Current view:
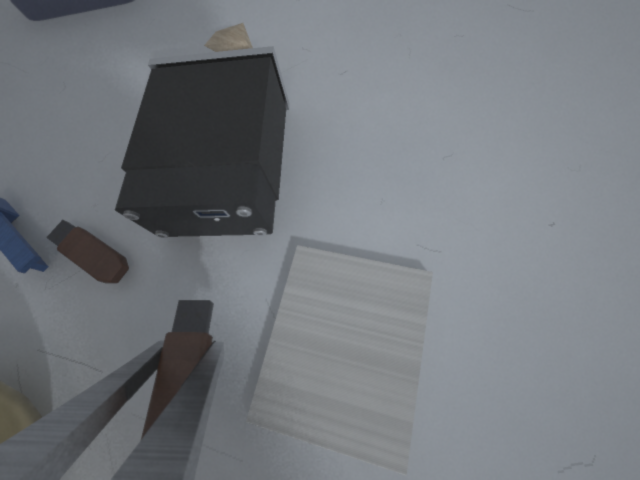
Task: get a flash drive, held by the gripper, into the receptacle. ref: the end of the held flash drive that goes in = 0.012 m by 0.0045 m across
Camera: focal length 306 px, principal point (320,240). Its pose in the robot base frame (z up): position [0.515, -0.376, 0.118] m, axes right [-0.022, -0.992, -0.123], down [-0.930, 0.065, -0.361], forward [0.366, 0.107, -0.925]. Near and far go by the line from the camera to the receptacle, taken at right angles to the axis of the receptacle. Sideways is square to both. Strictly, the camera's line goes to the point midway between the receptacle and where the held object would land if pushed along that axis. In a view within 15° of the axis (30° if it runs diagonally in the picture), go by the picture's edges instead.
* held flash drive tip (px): (196,301)
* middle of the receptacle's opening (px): (211,213)
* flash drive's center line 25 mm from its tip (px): (182,373)
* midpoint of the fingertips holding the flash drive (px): (193,346)
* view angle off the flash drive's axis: 76°
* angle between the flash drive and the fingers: 52°
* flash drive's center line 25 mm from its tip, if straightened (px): (184,373)
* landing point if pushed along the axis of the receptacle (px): (211,213)
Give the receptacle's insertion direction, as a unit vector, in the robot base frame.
[1.00, -0.05, 0.00]
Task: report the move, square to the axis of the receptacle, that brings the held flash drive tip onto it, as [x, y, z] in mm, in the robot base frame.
[0.0, 0.0, 0.0]
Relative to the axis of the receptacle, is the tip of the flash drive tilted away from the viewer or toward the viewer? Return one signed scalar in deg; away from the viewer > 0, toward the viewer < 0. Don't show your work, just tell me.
6
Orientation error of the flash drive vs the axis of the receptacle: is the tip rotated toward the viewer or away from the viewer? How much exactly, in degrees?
away, 6°
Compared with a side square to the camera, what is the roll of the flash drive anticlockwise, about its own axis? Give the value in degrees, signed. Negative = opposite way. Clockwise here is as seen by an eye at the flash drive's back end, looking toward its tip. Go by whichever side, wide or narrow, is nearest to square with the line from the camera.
23
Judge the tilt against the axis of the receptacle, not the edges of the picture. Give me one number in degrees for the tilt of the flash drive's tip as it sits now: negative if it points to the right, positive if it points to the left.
-2°
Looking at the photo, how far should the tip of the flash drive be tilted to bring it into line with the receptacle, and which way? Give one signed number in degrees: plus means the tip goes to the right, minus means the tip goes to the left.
-2°
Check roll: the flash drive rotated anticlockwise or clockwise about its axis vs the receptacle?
clockwise
